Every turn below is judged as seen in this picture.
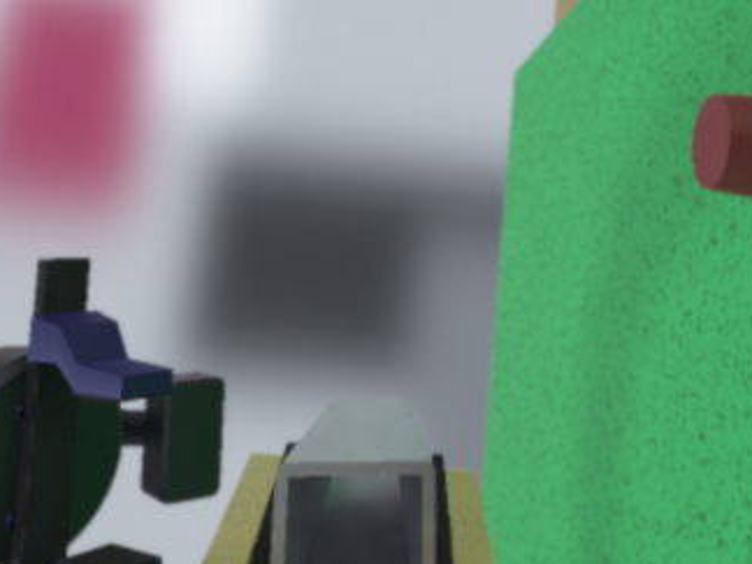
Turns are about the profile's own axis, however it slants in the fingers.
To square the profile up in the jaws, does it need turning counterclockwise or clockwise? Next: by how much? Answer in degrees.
Clockwise, 5 deg

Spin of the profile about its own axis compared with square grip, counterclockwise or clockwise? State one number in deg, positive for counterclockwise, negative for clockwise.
5

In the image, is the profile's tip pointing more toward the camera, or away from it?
Away
